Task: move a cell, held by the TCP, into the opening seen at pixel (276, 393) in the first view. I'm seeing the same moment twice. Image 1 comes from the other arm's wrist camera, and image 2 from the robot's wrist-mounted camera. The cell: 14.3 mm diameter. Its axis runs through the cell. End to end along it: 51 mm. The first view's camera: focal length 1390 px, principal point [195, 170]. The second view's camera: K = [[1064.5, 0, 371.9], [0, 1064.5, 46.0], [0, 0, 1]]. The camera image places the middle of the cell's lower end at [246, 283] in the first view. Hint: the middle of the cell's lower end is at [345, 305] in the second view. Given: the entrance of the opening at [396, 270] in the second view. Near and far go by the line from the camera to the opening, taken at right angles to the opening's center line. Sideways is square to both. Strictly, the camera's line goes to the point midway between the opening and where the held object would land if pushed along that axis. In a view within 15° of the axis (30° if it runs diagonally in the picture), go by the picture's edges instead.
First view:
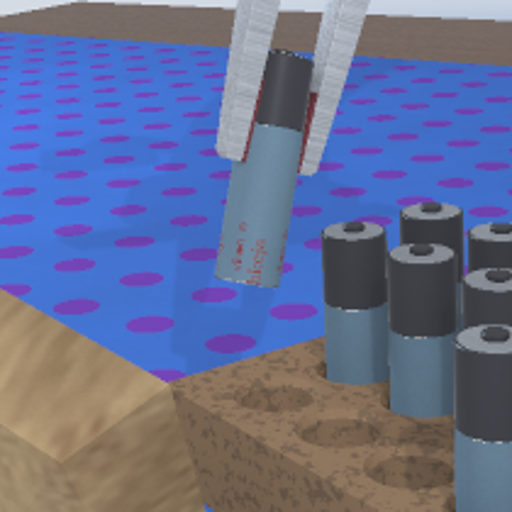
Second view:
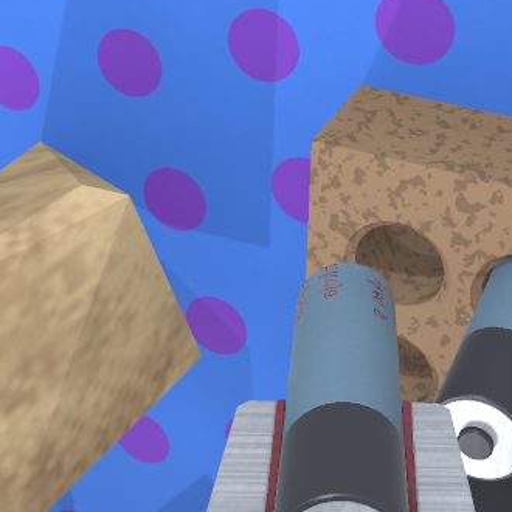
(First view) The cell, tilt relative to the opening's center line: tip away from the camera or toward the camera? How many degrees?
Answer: Toward, 18°

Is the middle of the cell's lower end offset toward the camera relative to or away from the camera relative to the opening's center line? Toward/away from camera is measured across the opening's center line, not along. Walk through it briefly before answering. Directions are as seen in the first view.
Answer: The first view: tip at [246, 283], opening at [276, 393]
The second view: tip at [345, 305], opening at [396, 270]
Let g be the gap along the axis, d the offset away from the first view's camera, and s the offset to the right in the first view
s ≈ -5.3 mm
In the first view it looks 23.8 mm out along the axis: 0.92 g + 0.39 d = 23.8
In the second view it looks 8.1 mm out along the axis: 0.62 g - 0.77 d + 0.17 s = 8.1
Solving: g = 23.0 mm, d = 6.8 mm
Answer: Away

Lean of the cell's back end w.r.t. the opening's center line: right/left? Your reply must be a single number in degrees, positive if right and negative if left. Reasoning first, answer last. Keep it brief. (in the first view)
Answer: Tip at [246, 283]
50 mm back along its center line: [282, 57]
If it were straight, that would be at [234, 55]
The difference has a component of 48.5 px right
At about 4.69 px/mm, that's 48.5 / 4.69 = 10.3 mm
Its back end leans asin(10.3 / 50) = 12° that way, so its tip points left
Answer: 12

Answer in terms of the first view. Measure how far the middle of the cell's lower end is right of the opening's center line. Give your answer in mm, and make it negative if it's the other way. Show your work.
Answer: Tip at [246, 283], opening at [276, 393]
Gap along the axis ≈ 23.0 mm
Pushed straight in, it lands at [251, 382]
Its miss has a component of 24.4 px left
Scale that way ≈ 4.59 px/mm
Offset = 24.4 / 4.59 = 5.3 mm
Answer: -5.3
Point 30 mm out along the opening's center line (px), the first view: [270, 261]
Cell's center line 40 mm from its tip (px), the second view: [342, 489]
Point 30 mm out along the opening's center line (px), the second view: [329, 383]
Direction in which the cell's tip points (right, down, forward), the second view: [-0.01, -0.27, 0.96]
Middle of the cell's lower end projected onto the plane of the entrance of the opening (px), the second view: [395, 226]

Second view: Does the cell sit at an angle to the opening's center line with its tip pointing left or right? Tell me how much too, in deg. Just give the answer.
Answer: Left, 15°

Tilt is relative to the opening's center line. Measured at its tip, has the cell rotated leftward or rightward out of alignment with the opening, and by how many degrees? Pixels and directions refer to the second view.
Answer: Leftward, 15°

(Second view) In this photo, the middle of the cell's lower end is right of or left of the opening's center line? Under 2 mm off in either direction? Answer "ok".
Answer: Left

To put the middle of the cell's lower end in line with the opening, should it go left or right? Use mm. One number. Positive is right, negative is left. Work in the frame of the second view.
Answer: 3.8
